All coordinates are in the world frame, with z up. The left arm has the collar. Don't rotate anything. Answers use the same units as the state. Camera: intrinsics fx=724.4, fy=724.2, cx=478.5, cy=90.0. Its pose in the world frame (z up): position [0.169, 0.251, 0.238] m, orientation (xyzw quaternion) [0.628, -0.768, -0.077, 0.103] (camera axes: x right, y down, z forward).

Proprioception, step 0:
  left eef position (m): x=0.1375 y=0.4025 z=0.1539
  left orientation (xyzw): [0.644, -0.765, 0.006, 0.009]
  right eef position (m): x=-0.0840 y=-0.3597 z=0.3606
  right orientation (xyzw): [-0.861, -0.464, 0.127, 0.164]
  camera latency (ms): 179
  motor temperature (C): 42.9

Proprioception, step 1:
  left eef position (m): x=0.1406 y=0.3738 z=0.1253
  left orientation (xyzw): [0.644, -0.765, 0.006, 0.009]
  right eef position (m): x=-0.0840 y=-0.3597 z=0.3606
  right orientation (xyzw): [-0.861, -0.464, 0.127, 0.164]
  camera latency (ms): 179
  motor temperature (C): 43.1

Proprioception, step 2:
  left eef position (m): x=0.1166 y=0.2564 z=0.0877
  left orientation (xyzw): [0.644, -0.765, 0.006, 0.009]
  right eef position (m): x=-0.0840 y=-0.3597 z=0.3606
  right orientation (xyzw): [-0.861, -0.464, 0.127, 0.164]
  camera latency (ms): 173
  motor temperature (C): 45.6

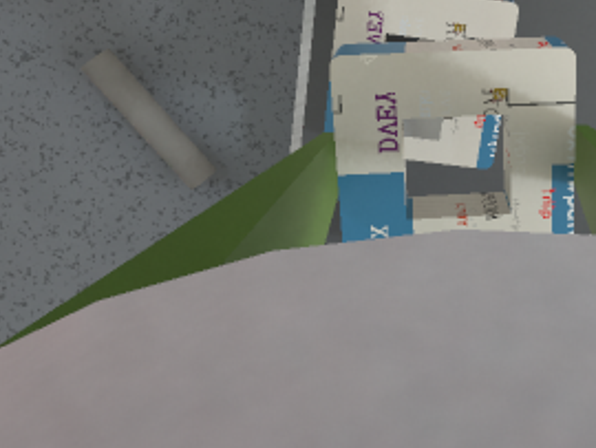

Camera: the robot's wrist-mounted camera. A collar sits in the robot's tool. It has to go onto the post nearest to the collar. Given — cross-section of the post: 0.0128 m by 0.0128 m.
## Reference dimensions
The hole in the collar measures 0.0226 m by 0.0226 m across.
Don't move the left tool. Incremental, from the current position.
x=0.0000 y=0.0000 z=0.0000

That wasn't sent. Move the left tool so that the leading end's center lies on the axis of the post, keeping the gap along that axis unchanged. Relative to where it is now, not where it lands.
x=0.0076 y=0.0074 z=0.0000
